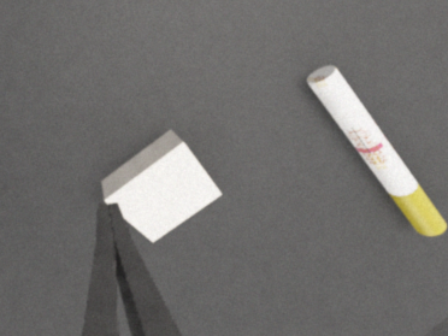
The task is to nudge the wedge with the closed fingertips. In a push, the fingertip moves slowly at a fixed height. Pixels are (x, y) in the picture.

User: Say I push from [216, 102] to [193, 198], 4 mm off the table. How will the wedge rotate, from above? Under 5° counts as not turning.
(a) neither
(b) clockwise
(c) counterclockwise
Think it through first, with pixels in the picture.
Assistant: In the picture, it goes mostly down.
The center of mass is at [157, 184].
The push's line passes right of the center of mass.
Pushing down, right of the center of mass, turns it clockwise.
Answer: b
